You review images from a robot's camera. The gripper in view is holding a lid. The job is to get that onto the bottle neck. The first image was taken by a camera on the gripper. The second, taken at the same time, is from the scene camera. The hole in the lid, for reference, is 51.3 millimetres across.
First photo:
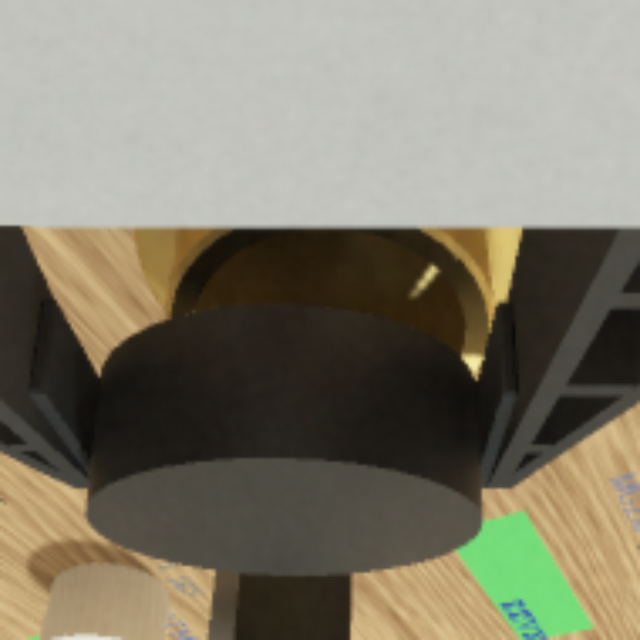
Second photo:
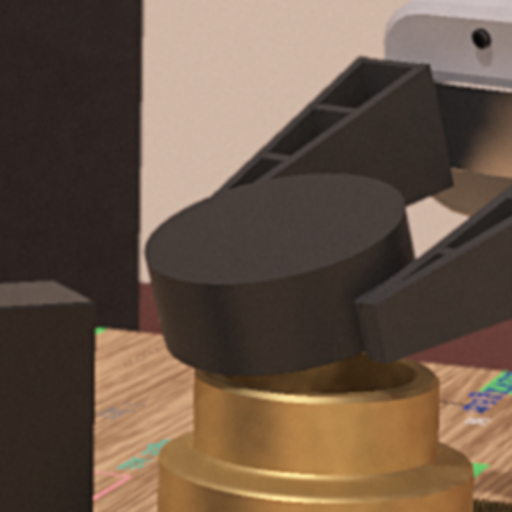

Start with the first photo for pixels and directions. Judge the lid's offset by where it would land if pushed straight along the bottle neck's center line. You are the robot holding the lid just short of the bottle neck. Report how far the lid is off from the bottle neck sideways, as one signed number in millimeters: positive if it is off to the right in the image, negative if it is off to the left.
-5.5 mm
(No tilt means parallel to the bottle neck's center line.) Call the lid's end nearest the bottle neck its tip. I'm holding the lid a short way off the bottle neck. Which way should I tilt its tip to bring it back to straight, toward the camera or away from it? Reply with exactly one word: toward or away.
away
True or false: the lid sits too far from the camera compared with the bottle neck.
True
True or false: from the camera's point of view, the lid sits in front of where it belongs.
False
